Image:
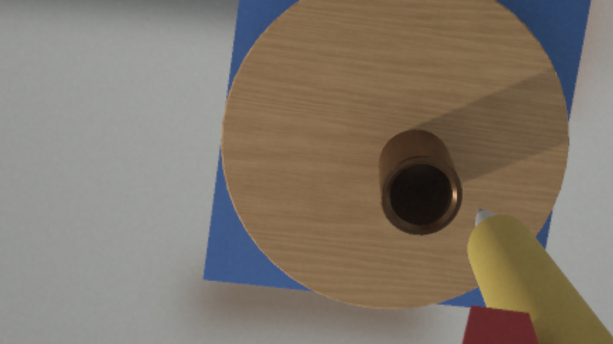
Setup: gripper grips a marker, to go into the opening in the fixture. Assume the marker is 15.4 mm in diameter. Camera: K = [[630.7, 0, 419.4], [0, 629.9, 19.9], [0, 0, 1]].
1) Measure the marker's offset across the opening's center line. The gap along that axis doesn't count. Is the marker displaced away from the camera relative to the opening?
Yes

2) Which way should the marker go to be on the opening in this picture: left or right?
left

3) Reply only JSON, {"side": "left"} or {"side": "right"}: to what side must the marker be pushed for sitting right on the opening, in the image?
{"side": "left"}

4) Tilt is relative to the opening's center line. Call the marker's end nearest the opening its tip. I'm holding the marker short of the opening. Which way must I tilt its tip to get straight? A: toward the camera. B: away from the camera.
A
